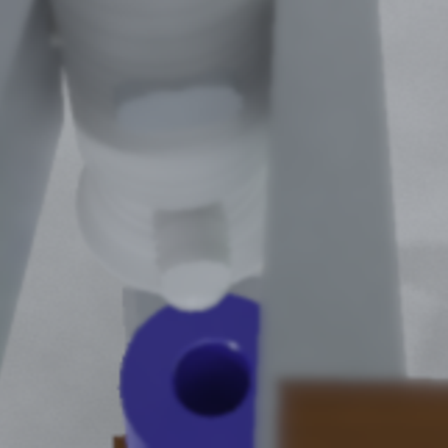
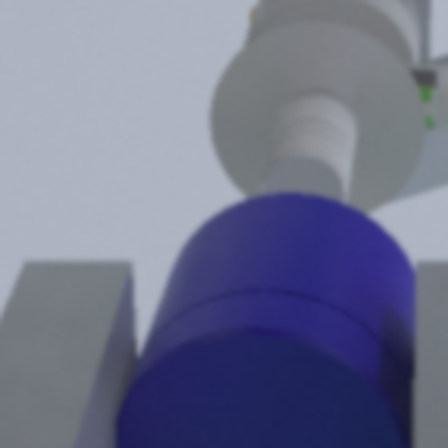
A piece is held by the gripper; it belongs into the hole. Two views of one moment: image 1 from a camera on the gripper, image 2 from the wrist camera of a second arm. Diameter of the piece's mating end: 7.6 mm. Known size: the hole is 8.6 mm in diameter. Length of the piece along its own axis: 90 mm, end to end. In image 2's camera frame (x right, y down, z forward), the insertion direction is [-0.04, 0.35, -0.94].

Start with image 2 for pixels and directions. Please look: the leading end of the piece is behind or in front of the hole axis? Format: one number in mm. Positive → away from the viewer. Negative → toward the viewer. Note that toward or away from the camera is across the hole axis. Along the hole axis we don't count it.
-0.8
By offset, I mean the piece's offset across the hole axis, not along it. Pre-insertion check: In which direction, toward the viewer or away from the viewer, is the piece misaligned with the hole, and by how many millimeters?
Toward the viewer, 0.8 mm
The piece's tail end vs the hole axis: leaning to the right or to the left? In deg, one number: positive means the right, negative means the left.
-1.0
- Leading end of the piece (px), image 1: (194, 277)
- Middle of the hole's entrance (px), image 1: (212, 377)
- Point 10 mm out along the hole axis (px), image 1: (209, 338)
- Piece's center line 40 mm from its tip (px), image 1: (171, 57)
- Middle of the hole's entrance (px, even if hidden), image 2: (294, 312)
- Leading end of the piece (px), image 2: (304, 193)
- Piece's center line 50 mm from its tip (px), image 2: (339, 16)
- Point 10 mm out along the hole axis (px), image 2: (306, 260)
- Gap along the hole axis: 21.8 mm
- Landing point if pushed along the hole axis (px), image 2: (277, 299)
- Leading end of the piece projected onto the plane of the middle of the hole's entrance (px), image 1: (200, 367)
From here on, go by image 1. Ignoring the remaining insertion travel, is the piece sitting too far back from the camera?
Yes.
